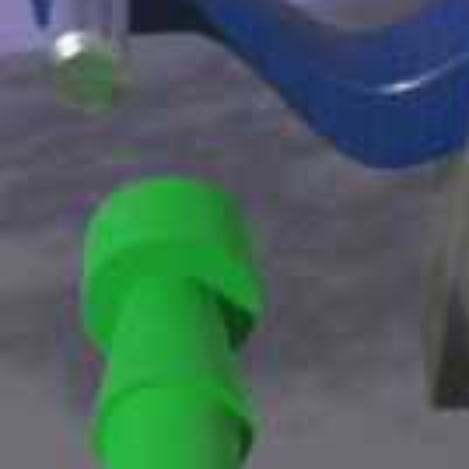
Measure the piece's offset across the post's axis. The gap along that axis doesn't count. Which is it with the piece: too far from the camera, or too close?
Too far from the camera, 12.7 mm.
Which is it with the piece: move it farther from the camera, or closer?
Move it closer to the camera, 12.7 mm.
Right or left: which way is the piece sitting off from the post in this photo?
right
